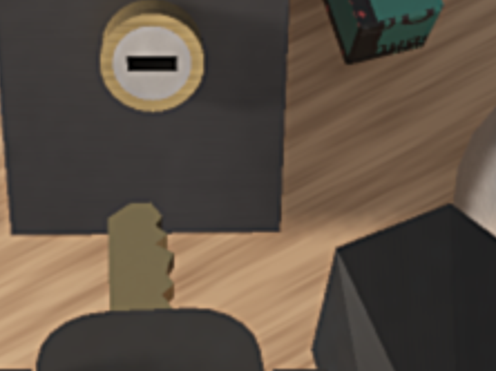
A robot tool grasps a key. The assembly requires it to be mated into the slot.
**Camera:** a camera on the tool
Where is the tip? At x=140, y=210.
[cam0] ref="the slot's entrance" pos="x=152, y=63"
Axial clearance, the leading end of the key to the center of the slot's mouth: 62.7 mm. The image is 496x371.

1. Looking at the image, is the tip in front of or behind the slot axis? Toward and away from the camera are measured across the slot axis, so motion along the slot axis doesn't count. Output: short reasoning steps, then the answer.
Tip at x=140, y=210, slot at x=152, y=63
Gap along the axis ≈ 62.7 mm
Pushed straight in, it lands at x=146, y=50
Its miss has a component of 12.5 px toward the viewer
Scale that way ≈ 5.0 px/mm
Offset = 12.5 / 5.0 = 2.5 mm
Answer: In front
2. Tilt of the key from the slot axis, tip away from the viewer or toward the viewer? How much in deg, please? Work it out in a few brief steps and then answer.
If it were straight, the key would be seen about 28° from end-on
It's seen about 38° from end-on
Its back end leans 38 - 28 = 10° away from the viewer, so its tip points toward the viewer
Answer: 10° toward
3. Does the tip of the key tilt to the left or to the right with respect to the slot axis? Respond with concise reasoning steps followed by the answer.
Tip at x=140, y=210
20 mm back along its center line: x=146, y=312
If it were straight, that would be at x=138, y=290
The difference has a component of 9.1 px to the right
At about 8.42 px/mm, that's 9.1 / 8.42 = 1.1 mm
Its back end leans asin(1.1 / 20) = 3° that way, so its tip points to the left
Answer: Left
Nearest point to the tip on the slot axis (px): x=148, y=226
